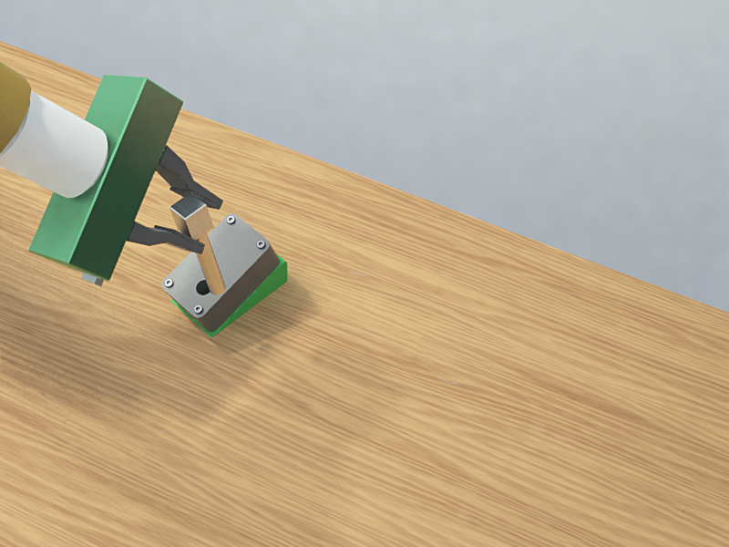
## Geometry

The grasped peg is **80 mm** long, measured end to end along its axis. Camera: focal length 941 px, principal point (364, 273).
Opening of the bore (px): (203, 287)
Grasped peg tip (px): (217, 288)
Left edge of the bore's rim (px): (195, 288)
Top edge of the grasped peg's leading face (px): (218, 282)
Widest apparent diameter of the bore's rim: 17 px
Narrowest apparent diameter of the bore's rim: 15 px
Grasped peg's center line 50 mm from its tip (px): (199, 238)
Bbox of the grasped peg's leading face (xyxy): [209, 282, 225, 294]
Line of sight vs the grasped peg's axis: 42°
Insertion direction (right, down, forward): [0.17, 0.40, 0.90]
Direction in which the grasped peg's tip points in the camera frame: [0.11, 0.64, 0.76]
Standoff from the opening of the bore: 11.6 mm
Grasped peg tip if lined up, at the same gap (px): (198, 280)
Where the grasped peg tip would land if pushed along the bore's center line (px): (222, 295)
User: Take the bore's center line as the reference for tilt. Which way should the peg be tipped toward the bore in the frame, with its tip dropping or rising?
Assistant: rising
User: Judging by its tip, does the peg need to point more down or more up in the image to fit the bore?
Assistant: up
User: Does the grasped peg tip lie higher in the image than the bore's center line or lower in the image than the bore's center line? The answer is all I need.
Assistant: Lower
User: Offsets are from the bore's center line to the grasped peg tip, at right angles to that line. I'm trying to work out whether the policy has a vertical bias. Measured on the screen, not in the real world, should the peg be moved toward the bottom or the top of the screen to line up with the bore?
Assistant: Top
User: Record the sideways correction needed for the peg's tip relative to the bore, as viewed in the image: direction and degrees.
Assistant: Right, 3°
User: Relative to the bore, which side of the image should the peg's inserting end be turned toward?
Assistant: Right
